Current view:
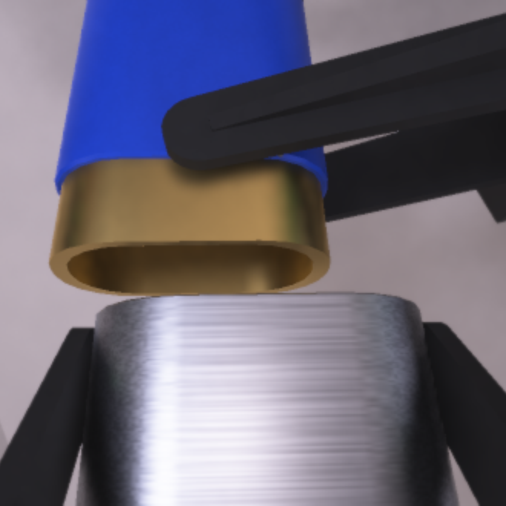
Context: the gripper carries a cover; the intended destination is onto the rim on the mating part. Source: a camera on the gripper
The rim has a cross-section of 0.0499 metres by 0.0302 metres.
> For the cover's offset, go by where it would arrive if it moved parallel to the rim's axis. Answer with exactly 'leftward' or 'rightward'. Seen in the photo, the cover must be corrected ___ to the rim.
leftward
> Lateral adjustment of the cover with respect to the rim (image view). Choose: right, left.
Left
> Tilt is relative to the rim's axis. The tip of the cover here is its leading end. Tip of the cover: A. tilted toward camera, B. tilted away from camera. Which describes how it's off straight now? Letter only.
A
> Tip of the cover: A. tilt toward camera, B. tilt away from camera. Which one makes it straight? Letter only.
B
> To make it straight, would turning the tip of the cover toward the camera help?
No
